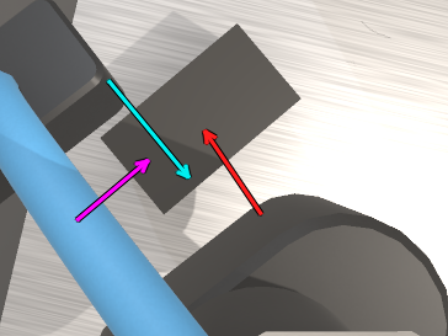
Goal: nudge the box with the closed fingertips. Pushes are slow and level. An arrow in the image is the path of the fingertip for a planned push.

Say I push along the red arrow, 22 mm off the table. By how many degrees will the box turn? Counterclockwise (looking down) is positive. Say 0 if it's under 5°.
0

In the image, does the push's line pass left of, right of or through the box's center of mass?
Through it

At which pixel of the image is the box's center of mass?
[197, 119]

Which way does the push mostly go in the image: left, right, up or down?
up

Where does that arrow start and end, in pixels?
From [260, 213] to [205, 131]
